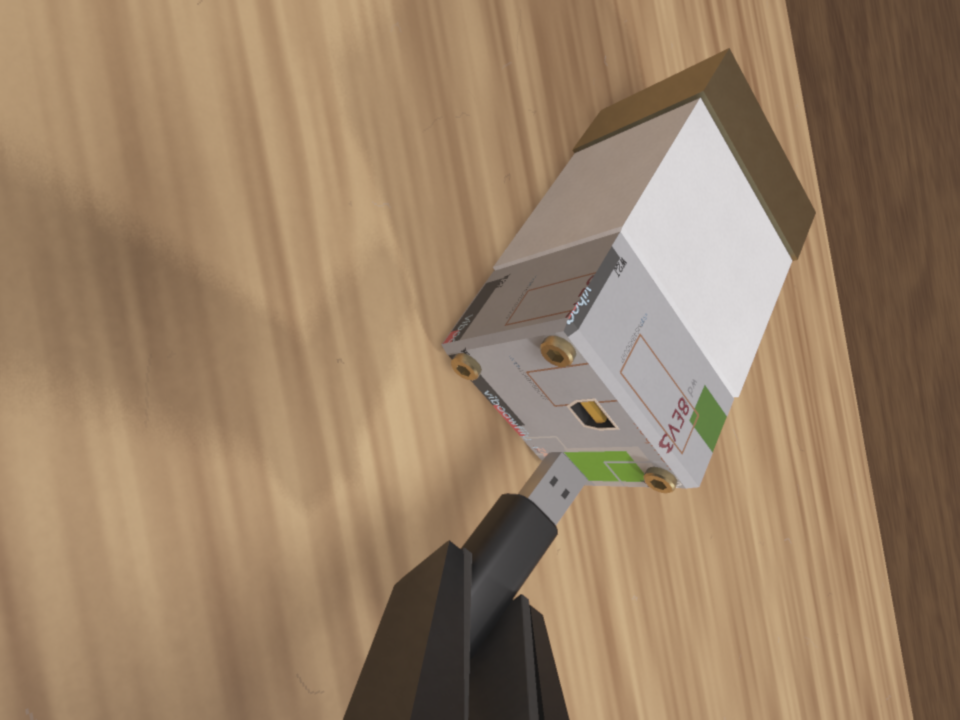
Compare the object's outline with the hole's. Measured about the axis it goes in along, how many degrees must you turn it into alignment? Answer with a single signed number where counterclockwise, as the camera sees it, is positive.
-9 degrees
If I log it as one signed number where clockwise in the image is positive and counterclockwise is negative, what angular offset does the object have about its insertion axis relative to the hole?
-9°
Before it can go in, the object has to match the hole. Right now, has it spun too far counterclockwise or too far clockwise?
counterclockwise
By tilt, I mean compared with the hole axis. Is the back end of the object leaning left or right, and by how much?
Left, 8°
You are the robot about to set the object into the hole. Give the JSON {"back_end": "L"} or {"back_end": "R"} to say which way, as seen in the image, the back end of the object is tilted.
{"back_end": "L"}
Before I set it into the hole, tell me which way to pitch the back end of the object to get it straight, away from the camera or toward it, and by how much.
Toward the camera by 5°
